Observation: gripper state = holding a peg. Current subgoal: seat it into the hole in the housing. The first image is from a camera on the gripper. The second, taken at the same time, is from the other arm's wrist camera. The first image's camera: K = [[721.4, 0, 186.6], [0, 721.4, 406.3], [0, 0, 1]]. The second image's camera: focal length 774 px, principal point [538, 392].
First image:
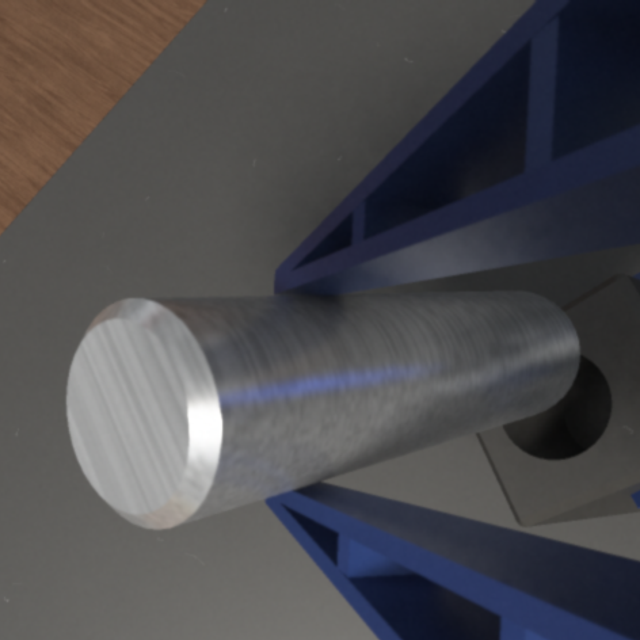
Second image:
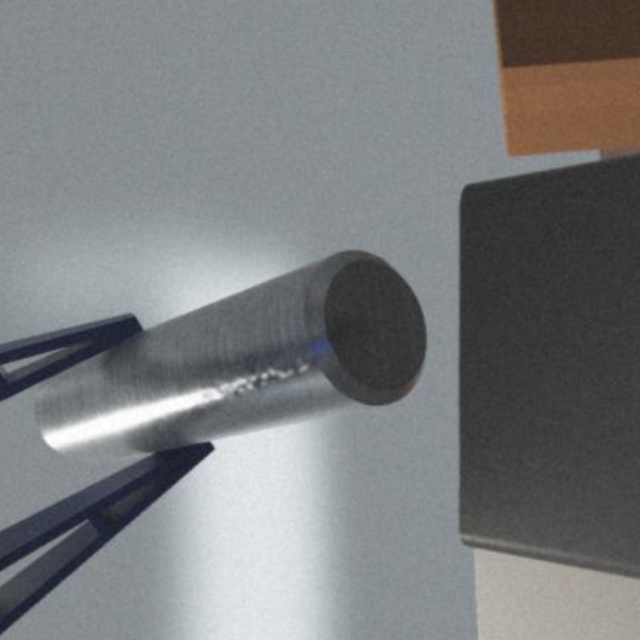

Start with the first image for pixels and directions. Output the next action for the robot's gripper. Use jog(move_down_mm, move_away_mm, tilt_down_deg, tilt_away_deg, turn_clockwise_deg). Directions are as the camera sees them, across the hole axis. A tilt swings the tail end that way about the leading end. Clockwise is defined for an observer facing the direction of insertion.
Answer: jog(9.4, 5.0, -8, 6, 0)
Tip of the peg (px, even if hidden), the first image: [515, 354]
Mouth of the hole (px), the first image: [551, 404]
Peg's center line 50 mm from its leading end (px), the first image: [372, 377]
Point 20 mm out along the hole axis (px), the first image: [506, 400]
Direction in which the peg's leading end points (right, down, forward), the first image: [0.73, -0.12, 0.68]
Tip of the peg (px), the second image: [378, 325]
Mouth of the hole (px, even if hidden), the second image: [572, 356]
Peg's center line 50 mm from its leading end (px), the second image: [201, 377]
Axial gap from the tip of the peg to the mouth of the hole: 29 mm
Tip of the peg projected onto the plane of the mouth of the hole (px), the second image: [530, 319]
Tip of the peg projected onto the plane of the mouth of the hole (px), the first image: [582, 365]
